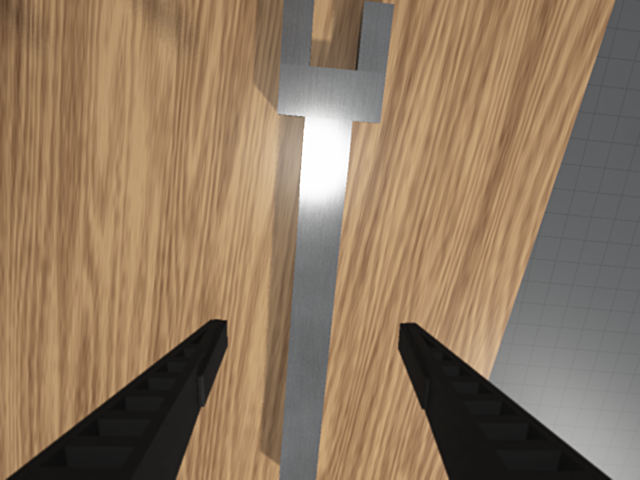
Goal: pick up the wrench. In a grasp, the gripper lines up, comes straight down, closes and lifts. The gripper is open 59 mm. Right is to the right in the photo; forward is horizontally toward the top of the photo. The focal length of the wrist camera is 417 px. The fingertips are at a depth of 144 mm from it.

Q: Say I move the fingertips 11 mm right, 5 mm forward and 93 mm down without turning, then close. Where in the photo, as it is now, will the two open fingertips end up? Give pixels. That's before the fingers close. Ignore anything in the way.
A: [279, 245] and [385, 247]

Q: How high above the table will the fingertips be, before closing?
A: 6 mm

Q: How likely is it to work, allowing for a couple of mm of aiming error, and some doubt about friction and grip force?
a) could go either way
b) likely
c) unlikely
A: b

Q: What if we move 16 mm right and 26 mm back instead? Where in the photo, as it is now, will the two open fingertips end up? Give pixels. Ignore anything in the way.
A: [275, 398] and [438, 400]

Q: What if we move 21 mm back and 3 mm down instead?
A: [232, 382] and [394, 384]
